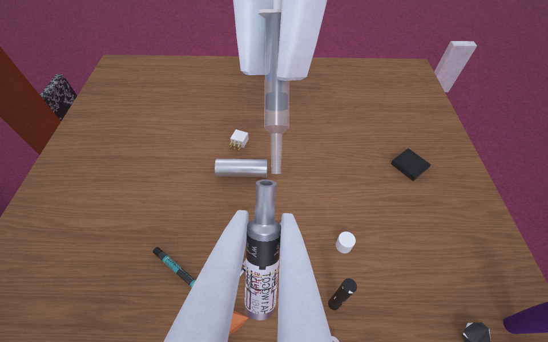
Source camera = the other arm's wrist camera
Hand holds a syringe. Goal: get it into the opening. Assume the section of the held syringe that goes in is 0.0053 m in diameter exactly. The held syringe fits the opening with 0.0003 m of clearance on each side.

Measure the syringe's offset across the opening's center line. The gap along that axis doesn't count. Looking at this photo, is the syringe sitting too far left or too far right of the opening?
It's sitting too far right.
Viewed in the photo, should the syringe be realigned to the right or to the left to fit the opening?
Left
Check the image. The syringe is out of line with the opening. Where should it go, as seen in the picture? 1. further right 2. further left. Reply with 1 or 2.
2
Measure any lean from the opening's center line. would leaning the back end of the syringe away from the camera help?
no
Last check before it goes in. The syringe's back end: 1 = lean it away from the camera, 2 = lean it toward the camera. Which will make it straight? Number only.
2
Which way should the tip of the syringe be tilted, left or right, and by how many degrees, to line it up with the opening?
Left, 3 degrees
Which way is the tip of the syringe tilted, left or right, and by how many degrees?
Right, 3 degrees
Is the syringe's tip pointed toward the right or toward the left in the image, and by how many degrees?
Toward the right, 3°
